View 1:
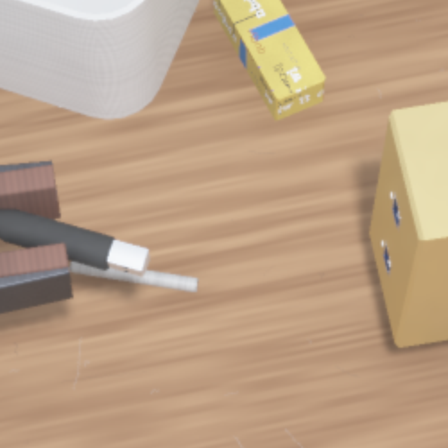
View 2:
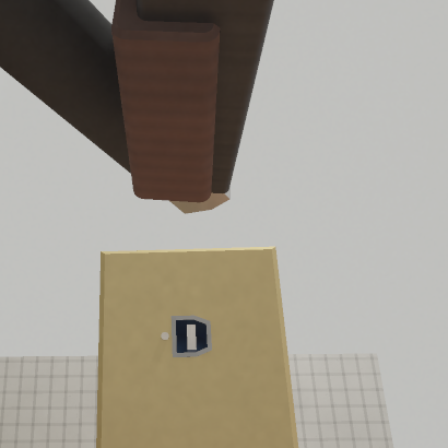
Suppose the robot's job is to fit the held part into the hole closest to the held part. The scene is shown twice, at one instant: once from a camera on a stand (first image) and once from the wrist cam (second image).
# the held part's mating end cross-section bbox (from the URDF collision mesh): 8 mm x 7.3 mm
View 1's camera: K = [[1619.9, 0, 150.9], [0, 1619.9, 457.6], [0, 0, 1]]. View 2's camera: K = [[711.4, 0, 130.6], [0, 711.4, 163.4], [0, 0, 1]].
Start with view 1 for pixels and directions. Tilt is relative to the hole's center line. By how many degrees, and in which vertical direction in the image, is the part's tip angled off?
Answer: 24.3° down

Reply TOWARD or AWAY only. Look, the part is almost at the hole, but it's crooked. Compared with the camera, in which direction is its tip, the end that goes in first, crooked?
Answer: TOWARD

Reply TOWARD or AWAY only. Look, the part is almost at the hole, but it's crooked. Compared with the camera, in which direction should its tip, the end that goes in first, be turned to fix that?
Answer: AWAY

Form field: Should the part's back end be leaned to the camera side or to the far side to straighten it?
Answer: The back end should be leaned 13.6° to the camera side.

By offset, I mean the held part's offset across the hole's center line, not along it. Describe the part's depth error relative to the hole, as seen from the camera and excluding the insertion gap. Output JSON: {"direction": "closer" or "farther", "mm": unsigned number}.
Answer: {"direction": "farther", "mm": 1.7}

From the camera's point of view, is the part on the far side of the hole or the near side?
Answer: The far side

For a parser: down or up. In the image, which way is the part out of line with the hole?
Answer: down
